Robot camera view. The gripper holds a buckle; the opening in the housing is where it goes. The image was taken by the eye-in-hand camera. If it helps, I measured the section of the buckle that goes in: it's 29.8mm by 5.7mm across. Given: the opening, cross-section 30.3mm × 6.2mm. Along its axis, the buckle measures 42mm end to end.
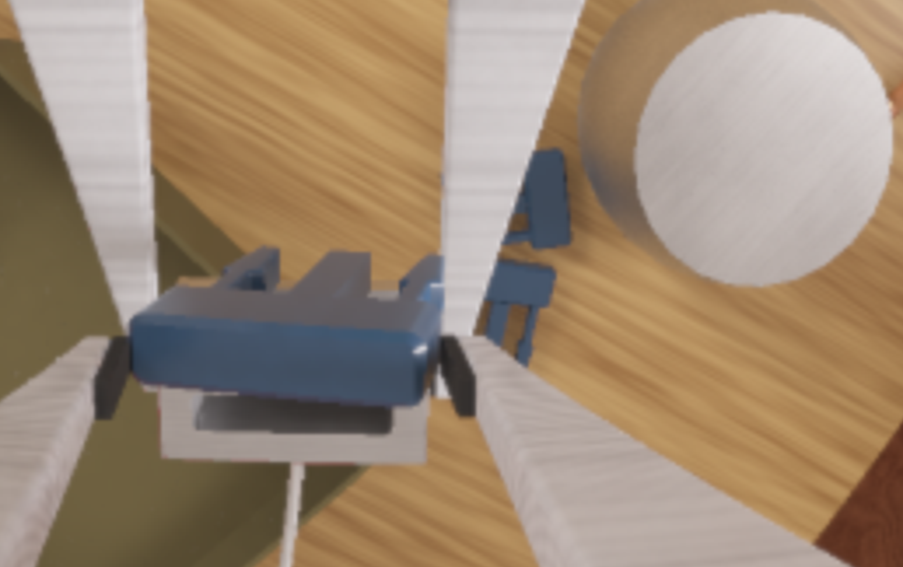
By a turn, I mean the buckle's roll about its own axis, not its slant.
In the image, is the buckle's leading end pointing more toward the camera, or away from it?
Away
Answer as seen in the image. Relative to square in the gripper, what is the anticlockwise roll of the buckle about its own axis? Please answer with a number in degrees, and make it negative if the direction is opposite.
0
